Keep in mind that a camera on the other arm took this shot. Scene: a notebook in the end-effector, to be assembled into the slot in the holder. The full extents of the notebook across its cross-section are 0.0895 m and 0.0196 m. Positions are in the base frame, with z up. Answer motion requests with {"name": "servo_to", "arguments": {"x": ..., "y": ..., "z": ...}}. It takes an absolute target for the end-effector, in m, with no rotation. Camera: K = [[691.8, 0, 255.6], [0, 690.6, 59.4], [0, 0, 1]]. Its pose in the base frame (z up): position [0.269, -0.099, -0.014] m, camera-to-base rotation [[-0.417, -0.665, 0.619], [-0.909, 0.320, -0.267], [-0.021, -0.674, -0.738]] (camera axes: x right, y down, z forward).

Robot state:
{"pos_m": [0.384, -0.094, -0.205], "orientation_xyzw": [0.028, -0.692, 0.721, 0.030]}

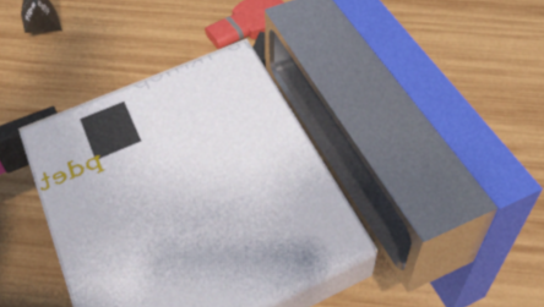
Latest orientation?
[0.028, -0.692, 0.721, 0.030]
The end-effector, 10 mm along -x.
{"name": "servo_to", "arguments": {"x": 0.374, "y": -0.094, "z": -0.205}}
